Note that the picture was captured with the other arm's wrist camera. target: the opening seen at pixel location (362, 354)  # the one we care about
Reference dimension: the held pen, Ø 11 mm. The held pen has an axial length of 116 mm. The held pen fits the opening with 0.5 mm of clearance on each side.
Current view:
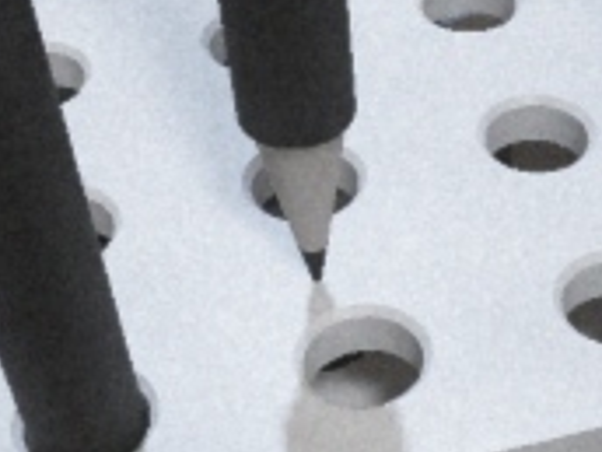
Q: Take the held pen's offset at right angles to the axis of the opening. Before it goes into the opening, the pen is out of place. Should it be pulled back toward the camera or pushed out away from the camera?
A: Pulled back
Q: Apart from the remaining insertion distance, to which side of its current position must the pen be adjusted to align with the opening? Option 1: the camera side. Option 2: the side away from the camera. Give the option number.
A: 1
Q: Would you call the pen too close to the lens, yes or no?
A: No
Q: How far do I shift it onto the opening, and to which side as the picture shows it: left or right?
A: 3.7 mm to the right
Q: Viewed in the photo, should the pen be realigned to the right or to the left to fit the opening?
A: Right
